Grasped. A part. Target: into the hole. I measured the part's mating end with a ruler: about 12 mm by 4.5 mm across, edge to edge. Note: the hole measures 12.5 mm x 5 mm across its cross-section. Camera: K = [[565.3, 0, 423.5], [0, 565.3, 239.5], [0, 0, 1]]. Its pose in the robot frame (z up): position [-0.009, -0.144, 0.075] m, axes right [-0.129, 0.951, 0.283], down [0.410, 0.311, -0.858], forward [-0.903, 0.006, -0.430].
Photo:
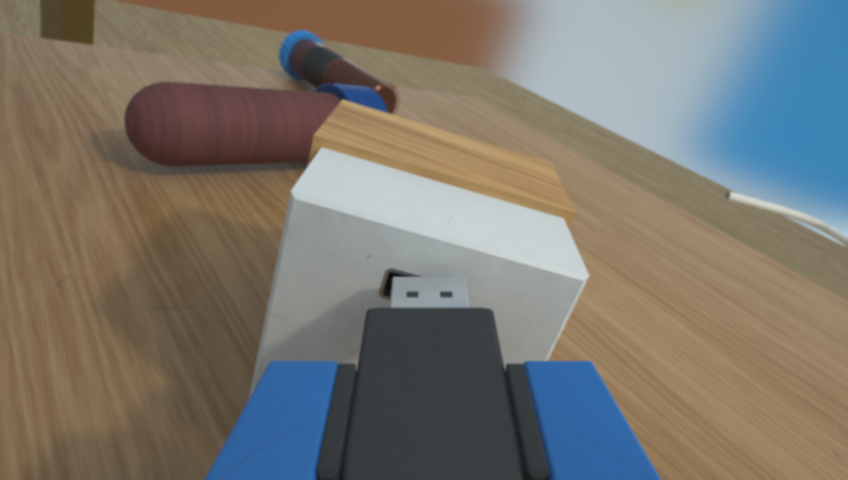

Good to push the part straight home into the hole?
Not yet. Tilt the part's tail end 2° left, pivoting on its tip. Twist it 16° clockwise, as seen from its tail end. Shift the part 1.4 mm left and 2.6 mm farther from the camera. Then slide it straight in.
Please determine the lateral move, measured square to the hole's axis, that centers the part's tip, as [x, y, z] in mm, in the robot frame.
[0.1, -0.8, -2.8]
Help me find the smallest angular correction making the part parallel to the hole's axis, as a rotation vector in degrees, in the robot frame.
[0, 0, -3]
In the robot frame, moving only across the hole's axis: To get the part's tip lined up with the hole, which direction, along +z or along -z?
-z
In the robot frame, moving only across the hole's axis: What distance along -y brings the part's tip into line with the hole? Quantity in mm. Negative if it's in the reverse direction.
0.8
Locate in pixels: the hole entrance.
(420, 292)
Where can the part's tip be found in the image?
(429, 287)
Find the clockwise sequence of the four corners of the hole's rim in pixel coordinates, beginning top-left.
(389, 270), (459, 290), (450, 313), (381, 294)
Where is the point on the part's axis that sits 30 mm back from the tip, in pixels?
(431, 419)
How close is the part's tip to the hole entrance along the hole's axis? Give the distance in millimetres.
2.5 mm
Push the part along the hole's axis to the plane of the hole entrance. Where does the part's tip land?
(429, 280)
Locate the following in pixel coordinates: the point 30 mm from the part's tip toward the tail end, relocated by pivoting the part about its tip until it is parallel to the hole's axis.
(420, 416)
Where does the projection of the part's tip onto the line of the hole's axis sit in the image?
(419, 300)
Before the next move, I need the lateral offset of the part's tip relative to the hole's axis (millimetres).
2.9 mm
